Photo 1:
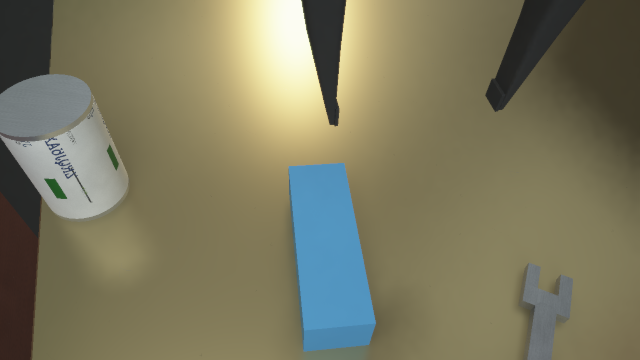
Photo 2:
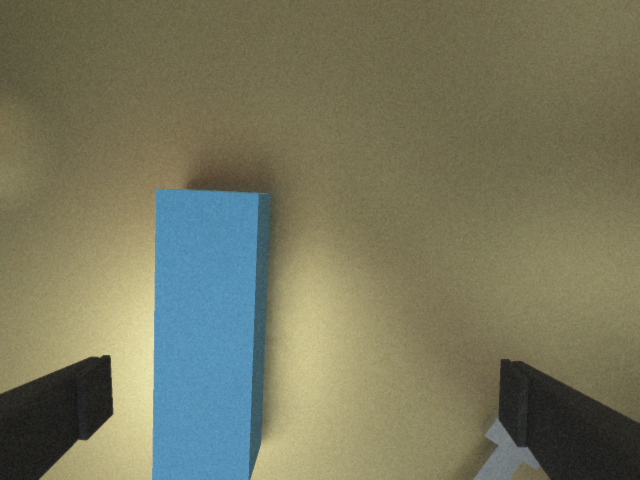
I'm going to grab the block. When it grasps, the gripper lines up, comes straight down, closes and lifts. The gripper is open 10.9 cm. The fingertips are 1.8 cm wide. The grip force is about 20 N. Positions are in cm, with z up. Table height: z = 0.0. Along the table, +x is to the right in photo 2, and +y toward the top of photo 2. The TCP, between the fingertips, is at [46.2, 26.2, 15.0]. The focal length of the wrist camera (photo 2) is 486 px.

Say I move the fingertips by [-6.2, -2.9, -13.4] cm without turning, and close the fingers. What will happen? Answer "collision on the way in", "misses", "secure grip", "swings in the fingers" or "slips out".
secure grip

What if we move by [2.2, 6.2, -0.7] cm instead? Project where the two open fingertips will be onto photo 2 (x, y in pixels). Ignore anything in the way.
[189, 165] and [577, 163]

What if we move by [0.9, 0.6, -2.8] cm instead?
[176, 334] and [500, 337]

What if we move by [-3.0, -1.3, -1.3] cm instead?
[40, 408] and [385, 412]

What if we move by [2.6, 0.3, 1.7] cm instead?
[182, 402] and [631, 408]
